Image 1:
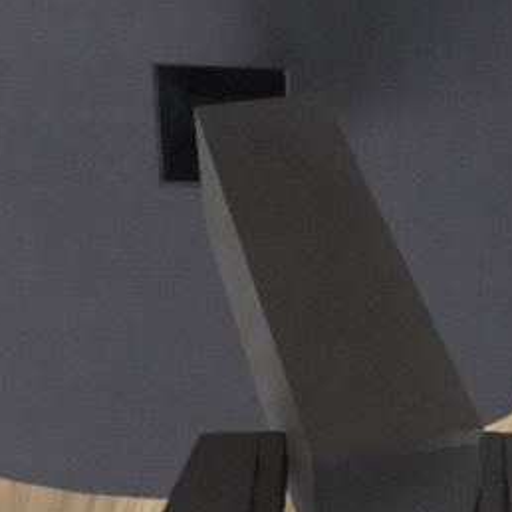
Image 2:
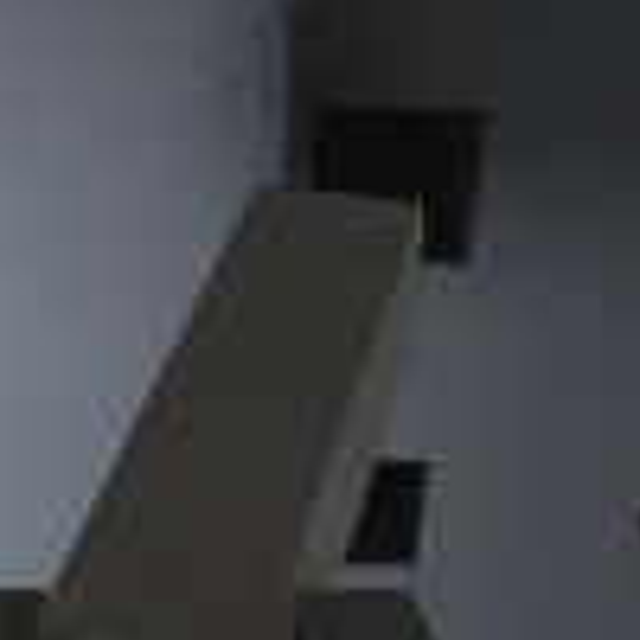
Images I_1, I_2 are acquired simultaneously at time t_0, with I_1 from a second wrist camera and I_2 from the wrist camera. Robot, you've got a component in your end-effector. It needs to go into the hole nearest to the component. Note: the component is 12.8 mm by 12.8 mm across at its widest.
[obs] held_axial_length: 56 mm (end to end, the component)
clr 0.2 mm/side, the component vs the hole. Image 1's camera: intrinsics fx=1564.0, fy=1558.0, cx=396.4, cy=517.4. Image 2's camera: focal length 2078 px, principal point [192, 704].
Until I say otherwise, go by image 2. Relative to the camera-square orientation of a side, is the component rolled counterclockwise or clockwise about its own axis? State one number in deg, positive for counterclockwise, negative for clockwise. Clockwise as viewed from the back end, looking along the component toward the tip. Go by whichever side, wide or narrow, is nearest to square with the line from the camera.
17

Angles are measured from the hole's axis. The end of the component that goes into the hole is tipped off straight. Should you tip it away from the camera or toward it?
toward

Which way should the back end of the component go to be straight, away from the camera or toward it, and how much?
Away from the camera, 4 degrees.

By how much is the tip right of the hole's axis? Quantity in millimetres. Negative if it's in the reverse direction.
-5.0

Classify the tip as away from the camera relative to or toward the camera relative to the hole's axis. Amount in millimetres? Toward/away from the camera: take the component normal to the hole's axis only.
0.8 mm away

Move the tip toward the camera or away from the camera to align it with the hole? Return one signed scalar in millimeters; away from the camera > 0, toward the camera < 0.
-0.8

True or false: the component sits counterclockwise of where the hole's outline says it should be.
True.

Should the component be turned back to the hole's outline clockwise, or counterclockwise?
clockwise

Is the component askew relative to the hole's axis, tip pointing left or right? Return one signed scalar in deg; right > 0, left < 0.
14

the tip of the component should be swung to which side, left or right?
left
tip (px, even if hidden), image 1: [261, 155]
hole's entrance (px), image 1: [222, 129]
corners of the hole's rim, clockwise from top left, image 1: [155, 67], [284, 72], [286, 187], [163, 183]
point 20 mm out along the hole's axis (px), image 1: [205, 224]
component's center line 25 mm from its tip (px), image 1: [313, 288]
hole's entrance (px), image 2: [391, 191]
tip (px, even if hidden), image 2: [336, 266]
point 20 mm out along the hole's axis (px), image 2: [411, 322]
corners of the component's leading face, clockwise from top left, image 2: [265, 189], [415, 207], [405, 341], [262, 322]
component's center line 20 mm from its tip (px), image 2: [280, 401]
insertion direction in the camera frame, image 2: [0.00, -0.66, 0.75]
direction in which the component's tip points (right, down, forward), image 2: [0.25, -0.63, 0.74]
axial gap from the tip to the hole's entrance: 9.0 mm
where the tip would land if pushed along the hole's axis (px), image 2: [330, 209]
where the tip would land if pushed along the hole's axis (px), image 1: [267, 114]
